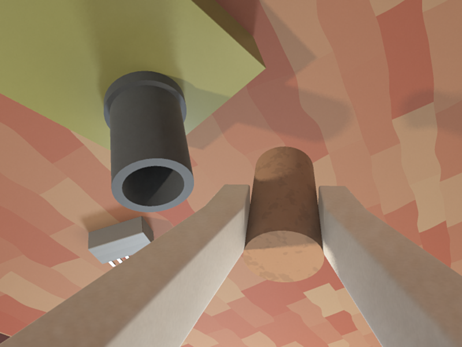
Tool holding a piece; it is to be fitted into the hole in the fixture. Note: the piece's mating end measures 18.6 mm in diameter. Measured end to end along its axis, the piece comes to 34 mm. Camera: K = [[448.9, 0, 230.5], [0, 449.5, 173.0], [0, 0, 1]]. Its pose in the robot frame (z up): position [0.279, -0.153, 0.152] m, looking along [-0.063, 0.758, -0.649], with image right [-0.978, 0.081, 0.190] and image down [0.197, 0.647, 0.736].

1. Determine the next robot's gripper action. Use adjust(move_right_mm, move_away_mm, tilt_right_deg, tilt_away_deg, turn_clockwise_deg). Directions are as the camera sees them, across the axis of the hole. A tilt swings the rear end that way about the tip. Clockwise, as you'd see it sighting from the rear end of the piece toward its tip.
adjust(-39.9, 0.9, 15, 10, 0)

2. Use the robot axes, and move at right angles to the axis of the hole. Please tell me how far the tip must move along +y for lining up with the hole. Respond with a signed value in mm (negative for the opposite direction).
2.6

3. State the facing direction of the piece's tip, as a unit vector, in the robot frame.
[-0.27, 0.16, -0.95]

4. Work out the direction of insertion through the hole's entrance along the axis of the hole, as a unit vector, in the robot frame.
[0.00, 0.00, -1.00]
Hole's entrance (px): (153, 187)
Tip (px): (284, 169)
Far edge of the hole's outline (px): (161, 205)
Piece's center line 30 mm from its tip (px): (283, 246)
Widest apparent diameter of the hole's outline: 62 px
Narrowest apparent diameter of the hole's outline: 40 px
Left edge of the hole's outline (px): (123, 194)
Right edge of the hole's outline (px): (183, 180)
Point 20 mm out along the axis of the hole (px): (159, 241)
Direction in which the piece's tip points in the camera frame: [0.10, -0.65, 0.75]
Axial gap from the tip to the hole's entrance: 5.6 mm
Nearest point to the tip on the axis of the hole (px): (155, 201)
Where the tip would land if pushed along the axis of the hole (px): (279, 156)
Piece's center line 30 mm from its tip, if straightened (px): (315, 254)
